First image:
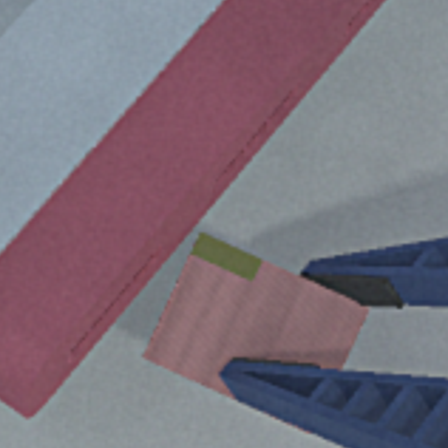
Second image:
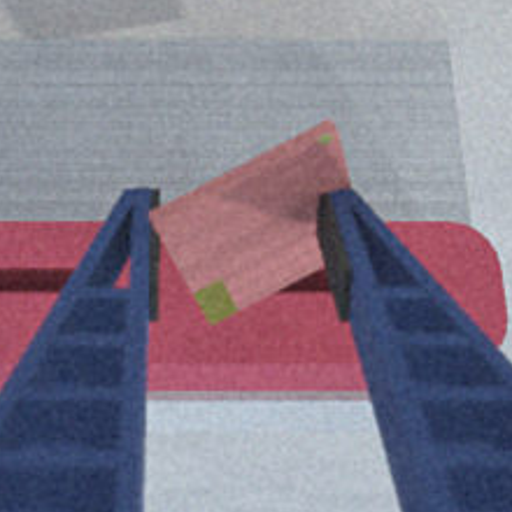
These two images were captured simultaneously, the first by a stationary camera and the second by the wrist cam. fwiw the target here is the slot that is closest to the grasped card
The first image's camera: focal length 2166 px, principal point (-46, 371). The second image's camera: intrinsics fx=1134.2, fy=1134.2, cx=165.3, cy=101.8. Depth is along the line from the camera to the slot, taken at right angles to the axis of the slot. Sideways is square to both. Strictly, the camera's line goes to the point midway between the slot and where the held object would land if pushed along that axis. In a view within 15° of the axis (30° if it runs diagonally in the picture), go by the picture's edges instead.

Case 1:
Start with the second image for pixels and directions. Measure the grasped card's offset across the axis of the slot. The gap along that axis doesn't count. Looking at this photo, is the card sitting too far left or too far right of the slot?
It's sitting too far left.

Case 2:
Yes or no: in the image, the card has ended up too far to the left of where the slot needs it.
Yes

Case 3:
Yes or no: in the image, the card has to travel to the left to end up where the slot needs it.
No

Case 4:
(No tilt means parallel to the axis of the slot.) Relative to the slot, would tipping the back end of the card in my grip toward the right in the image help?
Yes

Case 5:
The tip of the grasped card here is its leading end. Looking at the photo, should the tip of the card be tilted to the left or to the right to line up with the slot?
To the left.

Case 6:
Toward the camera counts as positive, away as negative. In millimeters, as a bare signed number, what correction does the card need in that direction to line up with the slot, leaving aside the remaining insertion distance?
-4.5

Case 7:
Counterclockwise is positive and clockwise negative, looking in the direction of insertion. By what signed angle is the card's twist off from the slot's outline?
+25°

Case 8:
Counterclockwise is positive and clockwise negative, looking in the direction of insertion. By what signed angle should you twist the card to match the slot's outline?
-25°

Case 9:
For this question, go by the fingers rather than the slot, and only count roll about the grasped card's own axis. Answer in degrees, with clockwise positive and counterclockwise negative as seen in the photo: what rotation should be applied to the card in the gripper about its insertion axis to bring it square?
+24°

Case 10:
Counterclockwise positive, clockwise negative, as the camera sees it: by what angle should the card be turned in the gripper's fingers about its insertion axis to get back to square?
-24°
